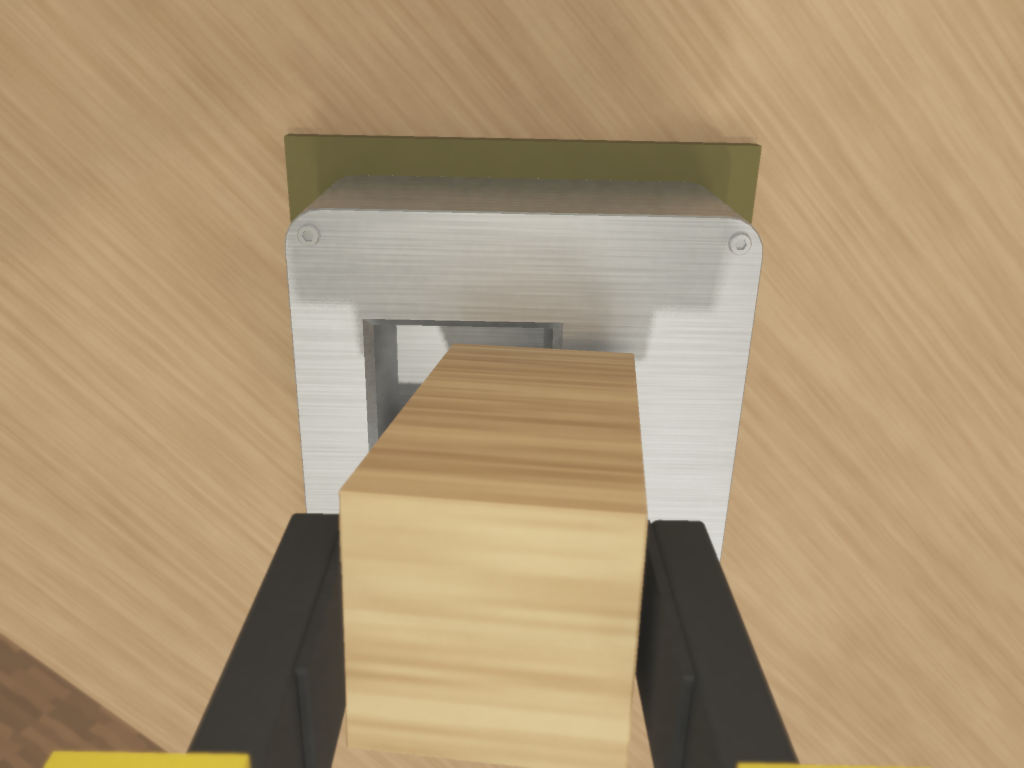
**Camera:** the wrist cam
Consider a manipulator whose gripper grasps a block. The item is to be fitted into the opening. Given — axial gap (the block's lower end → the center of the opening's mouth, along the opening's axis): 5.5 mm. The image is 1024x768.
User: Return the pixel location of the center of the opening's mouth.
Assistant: [462, 412]

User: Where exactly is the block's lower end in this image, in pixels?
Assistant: [539, 433]

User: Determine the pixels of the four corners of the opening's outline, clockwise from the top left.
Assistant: [372, 327], [553, 331], [546, 490], [378, 486]

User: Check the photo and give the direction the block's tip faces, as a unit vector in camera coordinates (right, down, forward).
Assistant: [0.12, -0.28, 0.95]

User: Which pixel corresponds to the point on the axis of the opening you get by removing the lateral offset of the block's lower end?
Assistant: [461, 422]

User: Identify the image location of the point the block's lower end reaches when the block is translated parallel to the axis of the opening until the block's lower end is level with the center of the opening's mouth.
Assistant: [538, 422]

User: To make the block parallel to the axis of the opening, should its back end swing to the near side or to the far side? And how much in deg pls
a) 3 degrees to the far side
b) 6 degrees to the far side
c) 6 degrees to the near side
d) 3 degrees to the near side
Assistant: b

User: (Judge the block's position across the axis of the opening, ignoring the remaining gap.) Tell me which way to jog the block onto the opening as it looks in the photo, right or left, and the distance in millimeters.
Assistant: Left, 17.2 millimeters

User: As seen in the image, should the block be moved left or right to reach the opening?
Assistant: Left

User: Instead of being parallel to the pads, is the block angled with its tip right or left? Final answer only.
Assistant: right

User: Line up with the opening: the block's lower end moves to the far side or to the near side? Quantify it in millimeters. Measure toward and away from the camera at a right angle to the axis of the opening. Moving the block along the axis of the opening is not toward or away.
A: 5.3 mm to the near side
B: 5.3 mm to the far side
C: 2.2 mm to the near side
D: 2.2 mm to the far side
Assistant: C

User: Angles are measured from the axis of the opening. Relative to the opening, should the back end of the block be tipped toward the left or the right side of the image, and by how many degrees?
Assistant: Toward the right side, 7 degrees

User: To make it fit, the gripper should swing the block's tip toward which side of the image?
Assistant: Left

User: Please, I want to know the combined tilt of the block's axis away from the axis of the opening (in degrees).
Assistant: 9 degrees
